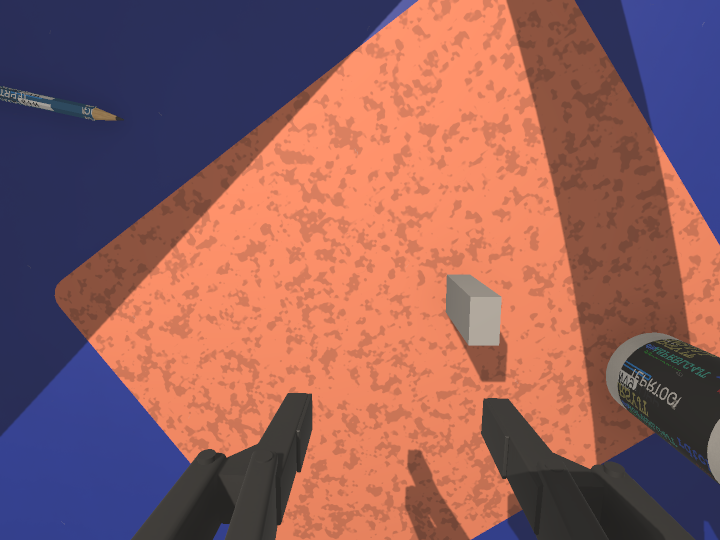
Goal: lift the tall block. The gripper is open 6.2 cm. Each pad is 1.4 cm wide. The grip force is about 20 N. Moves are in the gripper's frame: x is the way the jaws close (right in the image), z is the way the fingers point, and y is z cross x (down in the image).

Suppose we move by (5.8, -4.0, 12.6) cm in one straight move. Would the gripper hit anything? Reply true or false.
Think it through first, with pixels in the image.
Path of the gripper's tip: (396, 413) to (474, 261)
Height above the table: 16.0 cm to 3.4 cm
Nothing is in the way.
Answer: false

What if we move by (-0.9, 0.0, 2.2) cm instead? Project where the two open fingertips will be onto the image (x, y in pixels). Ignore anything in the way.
(299, 384) and (446, 388)

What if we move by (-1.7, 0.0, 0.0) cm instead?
(266, 410) and (434, 414)
